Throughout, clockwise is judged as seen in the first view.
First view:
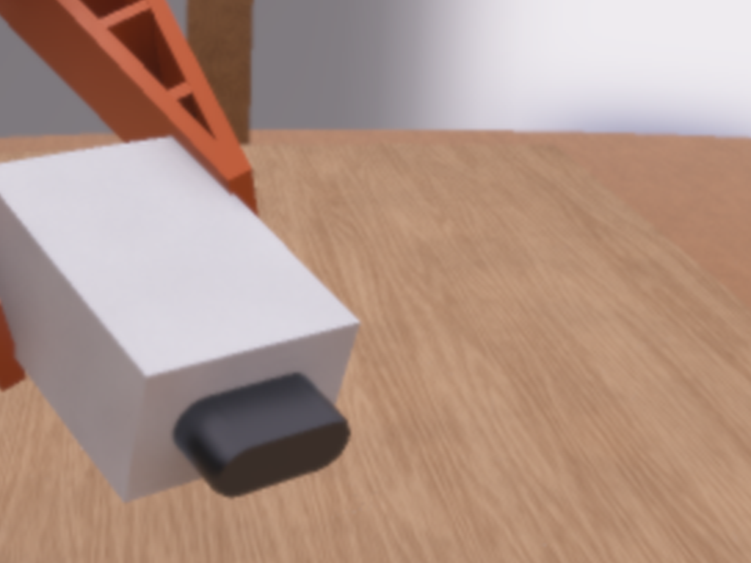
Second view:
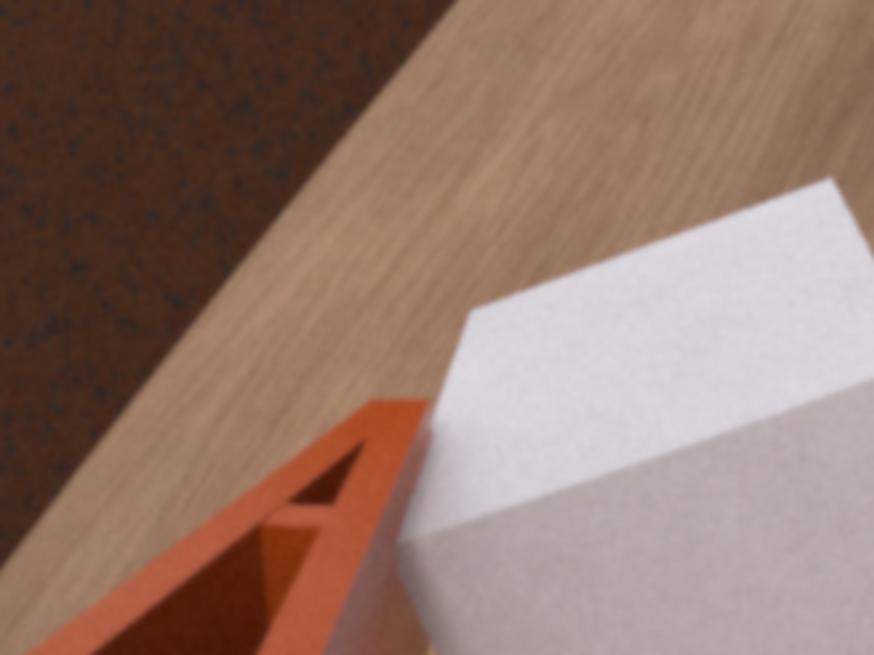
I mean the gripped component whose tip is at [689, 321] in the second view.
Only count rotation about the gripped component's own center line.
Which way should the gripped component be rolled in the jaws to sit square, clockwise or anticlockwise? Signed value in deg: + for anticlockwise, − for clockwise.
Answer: 21
